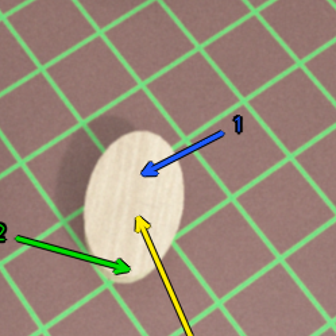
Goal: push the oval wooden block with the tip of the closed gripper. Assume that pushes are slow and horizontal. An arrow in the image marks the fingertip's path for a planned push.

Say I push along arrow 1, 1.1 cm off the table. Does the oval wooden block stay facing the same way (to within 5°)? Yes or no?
No
